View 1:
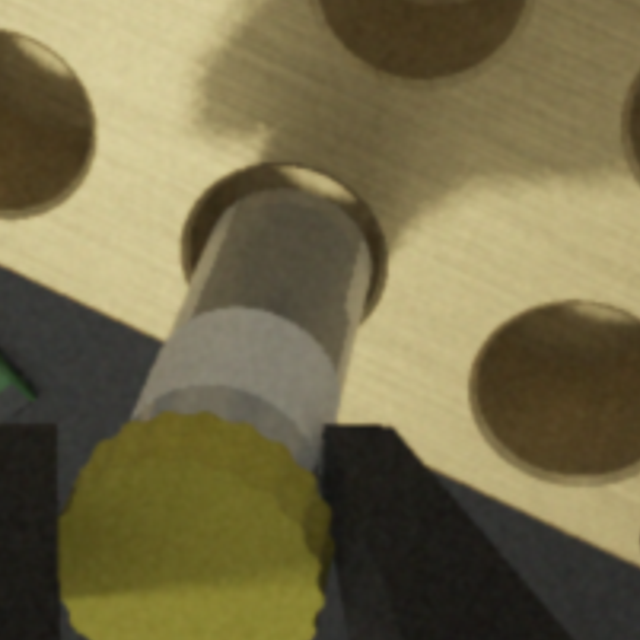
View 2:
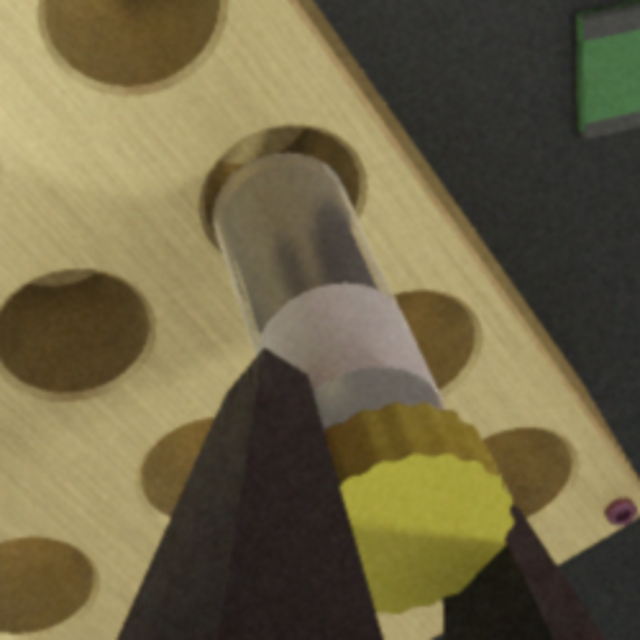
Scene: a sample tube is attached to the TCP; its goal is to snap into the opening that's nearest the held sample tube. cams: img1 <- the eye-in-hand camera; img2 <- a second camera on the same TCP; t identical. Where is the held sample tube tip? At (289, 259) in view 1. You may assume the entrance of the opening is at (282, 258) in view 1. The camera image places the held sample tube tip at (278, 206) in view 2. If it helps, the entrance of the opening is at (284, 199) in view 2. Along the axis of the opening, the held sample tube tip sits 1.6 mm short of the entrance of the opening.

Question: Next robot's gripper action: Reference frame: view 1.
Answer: It's lined up and straight, so slide it straight in.
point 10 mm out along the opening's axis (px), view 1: (269, 296)
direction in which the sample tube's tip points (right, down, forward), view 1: [0.26, -0.37, 0.89]
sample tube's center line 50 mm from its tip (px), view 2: (372, 449)
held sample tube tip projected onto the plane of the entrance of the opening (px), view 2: (275, 200)
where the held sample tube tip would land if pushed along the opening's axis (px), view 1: (291, 253)
